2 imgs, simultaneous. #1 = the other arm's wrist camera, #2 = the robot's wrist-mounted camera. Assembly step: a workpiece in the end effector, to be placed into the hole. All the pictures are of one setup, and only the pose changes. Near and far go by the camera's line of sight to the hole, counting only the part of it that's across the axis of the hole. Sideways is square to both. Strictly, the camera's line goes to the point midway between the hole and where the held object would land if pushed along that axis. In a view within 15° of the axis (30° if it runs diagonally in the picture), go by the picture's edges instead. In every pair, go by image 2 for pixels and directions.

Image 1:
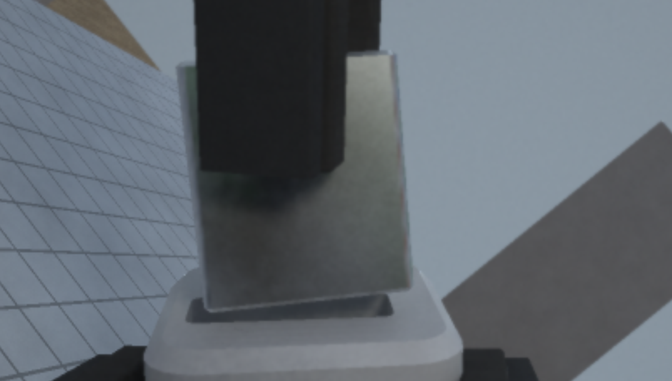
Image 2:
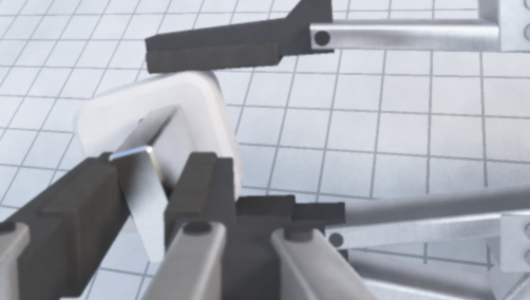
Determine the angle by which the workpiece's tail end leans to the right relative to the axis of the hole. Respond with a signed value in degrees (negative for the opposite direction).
0
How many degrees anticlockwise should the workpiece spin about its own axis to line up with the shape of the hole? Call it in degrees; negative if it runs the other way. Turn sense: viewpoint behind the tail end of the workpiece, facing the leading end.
0
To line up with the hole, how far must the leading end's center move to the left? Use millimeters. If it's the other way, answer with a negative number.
1.3
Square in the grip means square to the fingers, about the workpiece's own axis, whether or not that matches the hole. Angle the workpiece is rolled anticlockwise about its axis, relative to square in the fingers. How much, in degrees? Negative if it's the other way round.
17
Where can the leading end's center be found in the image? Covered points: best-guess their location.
(181, 152)

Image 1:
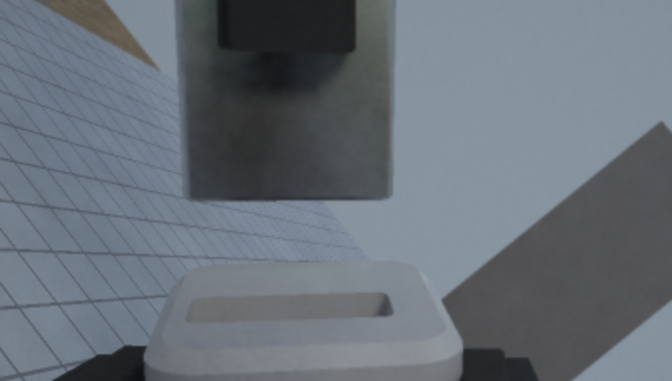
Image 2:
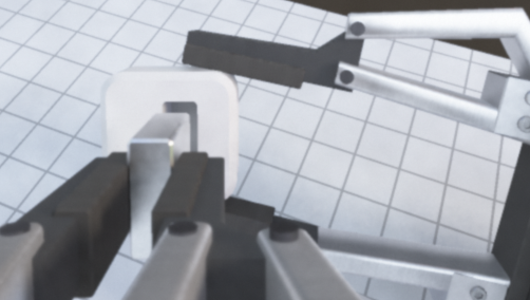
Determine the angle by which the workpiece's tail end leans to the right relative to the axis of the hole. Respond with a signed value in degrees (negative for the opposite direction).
0
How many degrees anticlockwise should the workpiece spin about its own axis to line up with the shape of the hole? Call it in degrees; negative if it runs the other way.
0
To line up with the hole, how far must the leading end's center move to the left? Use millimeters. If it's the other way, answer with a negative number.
0.0
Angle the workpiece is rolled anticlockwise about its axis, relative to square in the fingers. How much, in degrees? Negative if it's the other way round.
0
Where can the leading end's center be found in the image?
(172, 161)

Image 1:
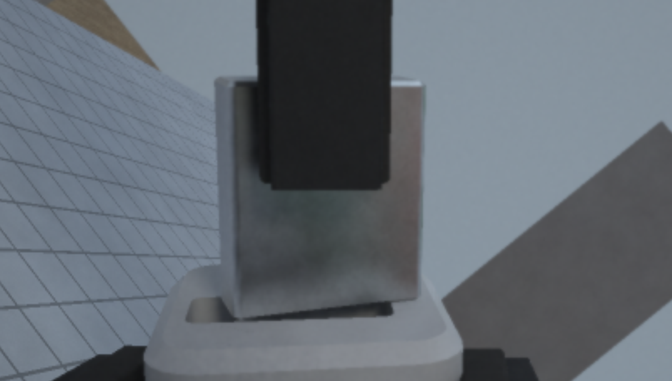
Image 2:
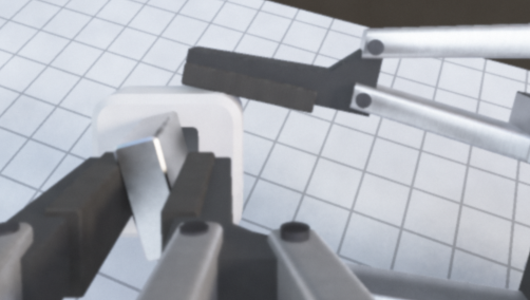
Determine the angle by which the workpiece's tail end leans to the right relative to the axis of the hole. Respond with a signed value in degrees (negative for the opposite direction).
0
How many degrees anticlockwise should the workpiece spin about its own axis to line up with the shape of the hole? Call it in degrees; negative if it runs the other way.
-14
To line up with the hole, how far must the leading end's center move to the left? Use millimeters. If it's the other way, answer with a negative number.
-3.8
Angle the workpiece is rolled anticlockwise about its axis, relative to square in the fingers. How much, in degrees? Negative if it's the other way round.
14
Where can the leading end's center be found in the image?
(172, 161)

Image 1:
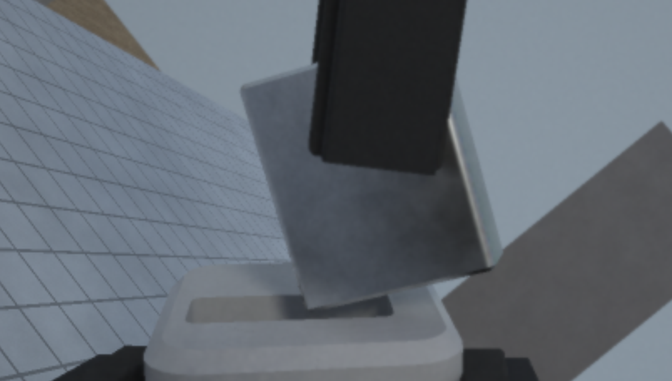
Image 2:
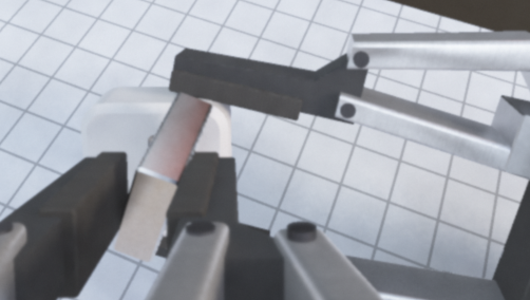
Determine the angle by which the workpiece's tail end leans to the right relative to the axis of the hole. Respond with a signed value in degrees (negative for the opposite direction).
-3
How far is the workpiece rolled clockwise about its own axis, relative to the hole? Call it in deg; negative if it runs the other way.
21
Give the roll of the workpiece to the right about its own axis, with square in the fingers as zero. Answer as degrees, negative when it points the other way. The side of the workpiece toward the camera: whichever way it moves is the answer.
19
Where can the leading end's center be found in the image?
(182, 135)

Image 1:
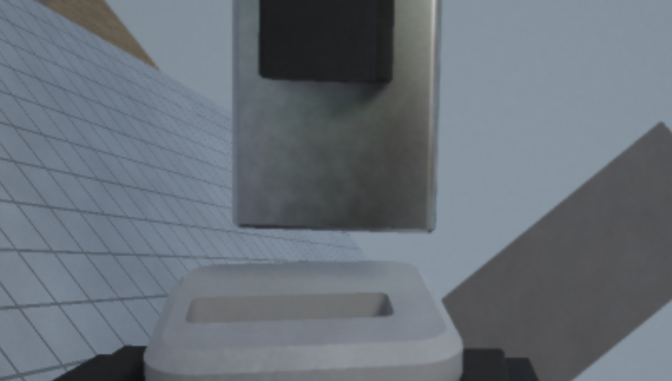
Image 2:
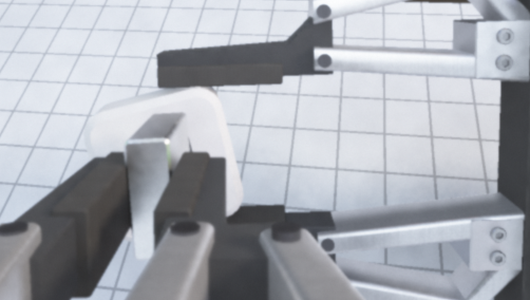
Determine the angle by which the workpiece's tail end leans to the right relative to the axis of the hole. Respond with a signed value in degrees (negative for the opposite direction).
-6
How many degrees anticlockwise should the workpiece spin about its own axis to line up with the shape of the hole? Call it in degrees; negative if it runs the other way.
10
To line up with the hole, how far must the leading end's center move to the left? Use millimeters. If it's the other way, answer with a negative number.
-2.2
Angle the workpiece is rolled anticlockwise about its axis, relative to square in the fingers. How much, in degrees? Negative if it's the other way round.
3
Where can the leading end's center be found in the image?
(172, 161)

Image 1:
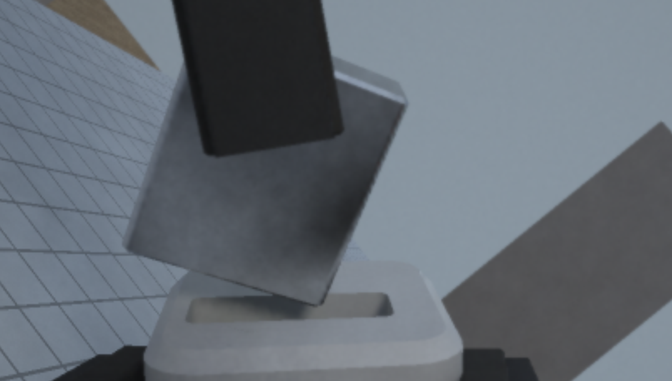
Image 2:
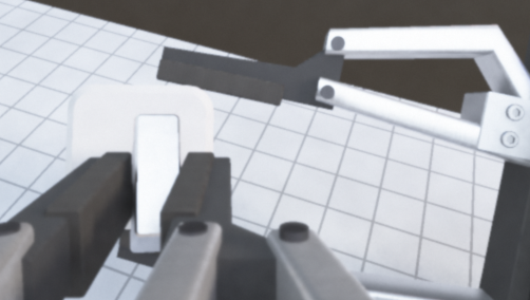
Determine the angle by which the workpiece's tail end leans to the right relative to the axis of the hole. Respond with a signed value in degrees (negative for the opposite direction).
9
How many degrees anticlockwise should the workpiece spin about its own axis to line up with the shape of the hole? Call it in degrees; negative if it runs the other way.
-2
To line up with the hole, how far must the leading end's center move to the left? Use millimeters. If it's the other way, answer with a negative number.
0.1
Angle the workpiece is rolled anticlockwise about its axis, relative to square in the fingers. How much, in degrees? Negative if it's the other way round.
4
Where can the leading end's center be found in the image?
(149, 199)
